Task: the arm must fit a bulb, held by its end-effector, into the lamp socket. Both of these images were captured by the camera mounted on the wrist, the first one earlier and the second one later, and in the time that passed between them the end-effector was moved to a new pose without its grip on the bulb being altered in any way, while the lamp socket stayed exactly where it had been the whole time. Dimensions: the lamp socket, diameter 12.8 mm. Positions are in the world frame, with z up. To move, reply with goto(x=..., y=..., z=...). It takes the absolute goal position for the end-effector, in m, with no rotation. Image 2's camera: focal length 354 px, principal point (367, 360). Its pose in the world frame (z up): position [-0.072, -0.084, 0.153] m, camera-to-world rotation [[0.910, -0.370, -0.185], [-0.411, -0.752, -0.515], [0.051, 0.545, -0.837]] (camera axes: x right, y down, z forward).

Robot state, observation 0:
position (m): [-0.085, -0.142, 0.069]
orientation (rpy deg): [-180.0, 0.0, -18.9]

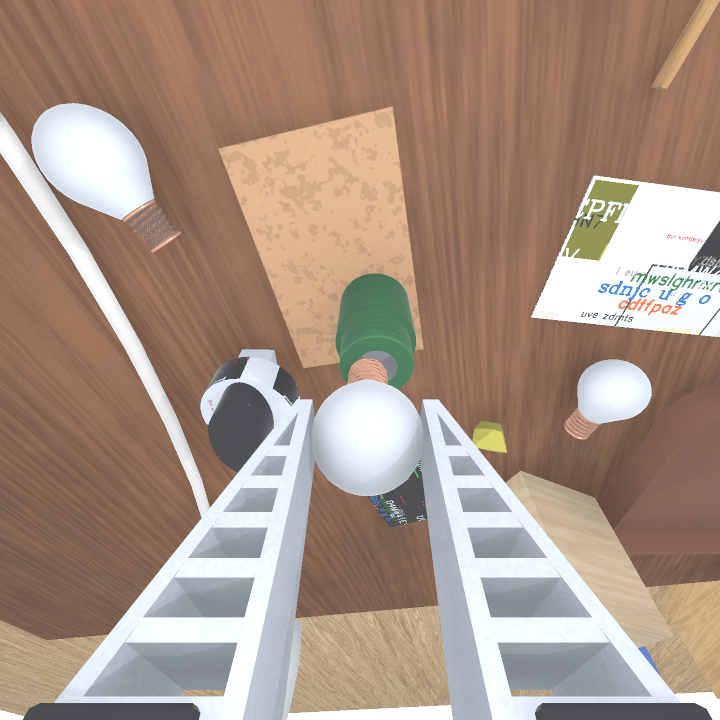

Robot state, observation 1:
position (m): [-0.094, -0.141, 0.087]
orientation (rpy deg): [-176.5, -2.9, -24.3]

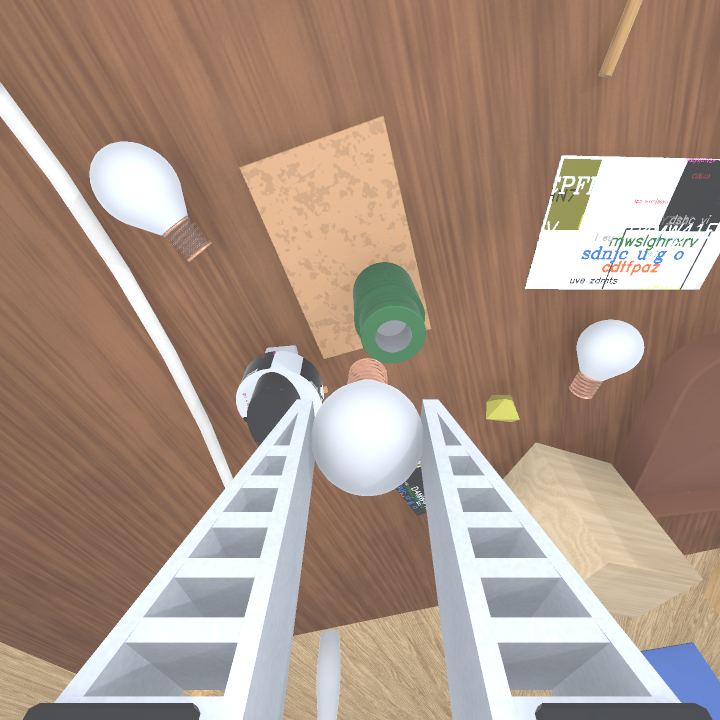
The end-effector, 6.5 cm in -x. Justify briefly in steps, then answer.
Now at [-0.094, -0.141, 0.087]
Move by [-0.065, 0.000, 0.000]
x: -0.094 - 0.065 = -0.159
y: -0.141 + 0.000 = -0.141
z: 0.087 + 0.000 = 0.087
So: goto(x=-0.159, y=-0.141, z=0.087)
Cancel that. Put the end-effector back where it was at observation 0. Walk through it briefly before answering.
Now at [-0.094, -0.141, 0.087]
Move by [0.009, -0.001, -0.018]
x: -0.094 + 0.009 = -0.085
y: -0.141 - 0.001 = -0.142
z: 0.087 - 0.018 = 0.069
So: goto(x=-0.085, y=-0.142, z=0.069)
